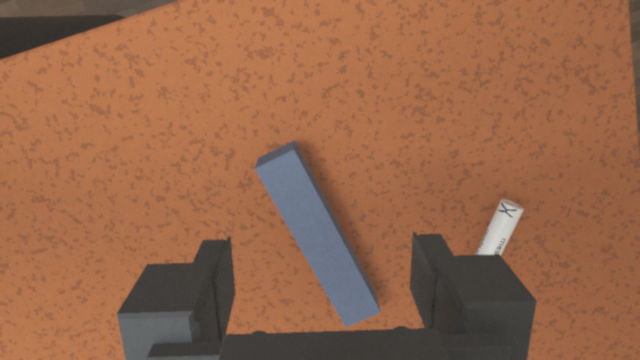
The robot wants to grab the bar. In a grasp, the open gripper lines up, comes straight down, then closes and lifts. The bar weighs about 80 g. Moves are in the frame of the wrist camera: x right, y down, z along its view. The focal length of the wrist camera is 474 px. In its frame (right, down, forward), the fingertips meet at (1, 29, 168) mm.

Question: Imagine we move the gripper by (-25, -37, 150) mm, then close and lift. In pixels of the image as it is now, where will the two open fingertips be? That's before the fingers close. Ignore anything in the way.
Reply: (237, 170) and (331, 168)

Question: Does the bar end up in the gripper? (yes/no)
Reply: yes
